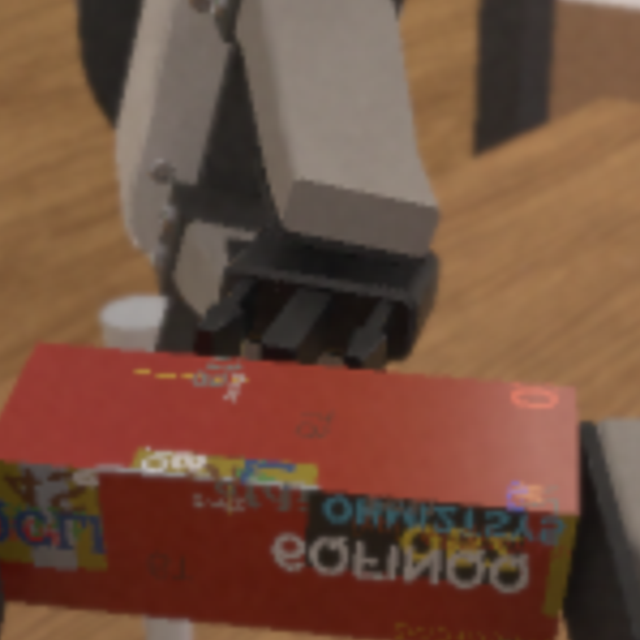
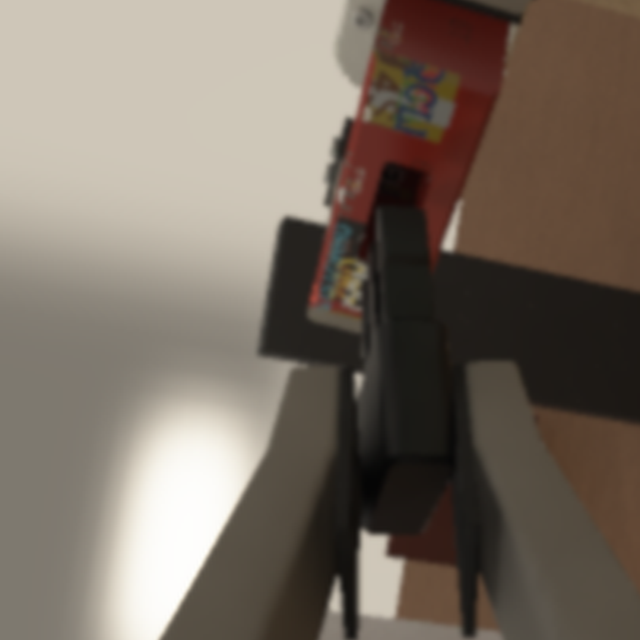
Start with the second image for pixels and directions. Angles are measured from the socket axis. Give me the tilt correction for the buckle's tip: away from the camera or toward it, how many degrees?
Away from the camera, 7°

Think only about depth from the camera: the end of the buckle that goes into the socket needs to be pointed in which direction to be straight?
Away from the camera

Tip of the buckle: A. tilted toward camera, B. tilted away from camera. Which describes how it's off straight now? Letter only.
A

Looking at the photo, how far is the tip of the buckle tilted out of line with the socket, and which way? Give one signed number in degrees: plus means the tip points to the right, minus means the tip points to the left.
-13°

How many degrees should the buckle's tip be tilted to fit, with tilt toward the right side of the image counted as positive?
13°

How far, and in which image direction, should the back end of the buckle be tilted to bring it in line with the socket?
13° to the left

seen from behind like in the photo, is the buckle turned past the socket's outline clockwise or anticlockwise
anticlockwise

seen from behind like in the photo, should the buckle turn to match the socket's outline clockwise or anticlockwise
clockwise

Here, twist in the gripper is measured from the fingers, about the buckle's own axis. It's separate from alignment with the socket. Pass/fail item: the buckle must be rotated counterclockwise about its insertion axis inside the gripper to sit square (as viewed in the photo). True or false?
True

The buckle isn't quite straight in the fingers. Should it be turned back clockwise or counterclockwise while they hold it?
It should be turned back counterclockwise, 10 degrees.

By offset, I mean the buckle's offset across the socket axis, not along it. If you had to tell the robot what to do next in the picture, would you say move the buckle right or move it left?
I'd say move it left.

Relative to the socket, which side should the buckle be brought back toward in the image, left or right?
Left

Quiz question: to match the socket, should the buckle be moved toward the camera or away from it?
Away from it

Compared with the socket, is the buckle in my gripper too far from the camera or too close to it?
It's too close to the camera.

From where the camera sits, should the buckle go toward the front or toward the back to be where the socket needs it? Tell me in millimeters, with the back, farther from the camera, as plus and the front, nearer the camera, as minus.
+6 mm
